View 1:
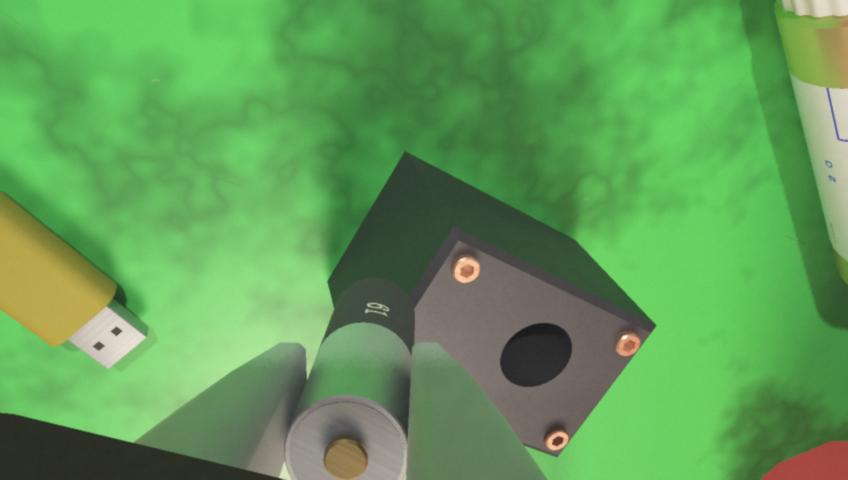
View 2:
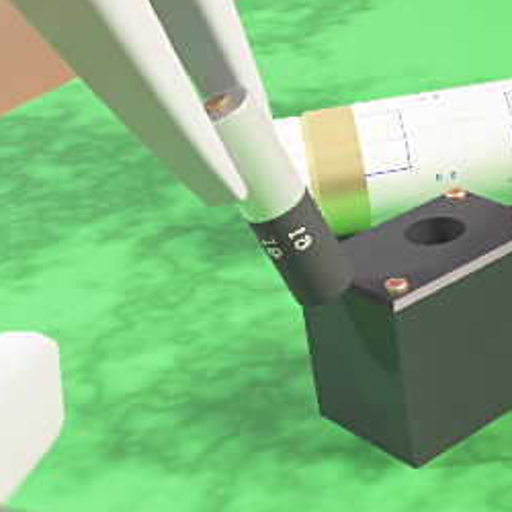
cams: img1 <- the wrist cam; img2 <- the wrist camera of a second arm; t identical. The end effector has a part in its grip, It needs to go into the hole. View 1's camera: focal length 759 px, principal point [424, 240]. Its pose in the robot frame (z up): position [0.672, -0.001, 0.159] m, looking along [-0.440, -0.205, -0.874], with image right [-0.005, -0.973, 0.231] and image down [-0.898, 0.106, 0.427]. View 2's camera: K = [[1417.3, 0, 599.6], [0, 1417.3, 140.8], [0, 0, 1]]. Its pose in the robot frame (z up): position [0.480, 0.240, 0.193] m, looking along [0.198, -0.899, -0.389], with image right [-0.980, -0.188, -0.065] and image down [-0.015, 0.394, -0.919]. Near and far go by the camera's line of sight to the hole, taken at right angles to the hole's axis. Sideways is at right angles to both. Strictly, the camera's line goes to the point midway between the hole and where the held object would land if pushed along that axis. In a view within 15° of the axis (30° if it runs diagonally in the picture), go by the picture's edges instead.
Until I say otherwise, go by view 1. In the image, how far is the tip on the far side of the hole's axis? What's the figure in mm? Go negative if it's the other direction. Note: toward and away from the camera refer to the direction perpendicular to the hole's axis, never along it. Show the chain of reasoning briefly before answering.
View 1: tip at [374, 315], hole at [536, 355]
View 2: tip at [325, 285], hole at [434, 231]
Let g be the gap along the axis, d the offset away from view 1's camera, and s the offset to the right in view 1
s ≈ -23.5 mm
In view 1 it looks -20.7 mm out along the axis: 0.65 g + 0.75 d + 0.09 s = -20.7
In view 2 it looks -8.9 mm out along the axis: 0.9 g + 0.02 d + 0.44 s = -8.9
Solving: g = 2.2 mm, d = -26.7 mm
So: -26.7

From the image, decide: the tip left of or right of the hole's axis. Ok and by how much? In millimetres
left, 23.5 mm

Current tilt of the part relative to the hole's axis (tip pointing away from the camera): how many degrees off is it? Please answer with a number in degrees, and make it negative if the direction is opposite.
18
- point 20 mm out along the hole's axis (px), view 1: [578, 420]
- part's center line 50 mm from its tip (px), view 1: [346, 455]
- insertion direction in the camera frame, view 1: [-0.23, -0.43, 0.87]
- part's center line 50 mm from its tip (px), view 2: [218, 105]
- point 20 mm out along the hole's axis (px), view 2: [425, 154]
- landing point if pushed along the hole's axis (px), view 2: [326, 294]
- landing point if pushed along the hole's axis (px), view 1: [372, 309]

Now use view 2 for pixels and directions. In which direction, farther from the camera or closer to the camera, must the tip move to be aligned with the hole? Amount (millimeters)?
farther, 23.8 mm

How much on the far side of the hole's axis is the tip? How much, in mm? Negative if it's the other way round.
-23.8
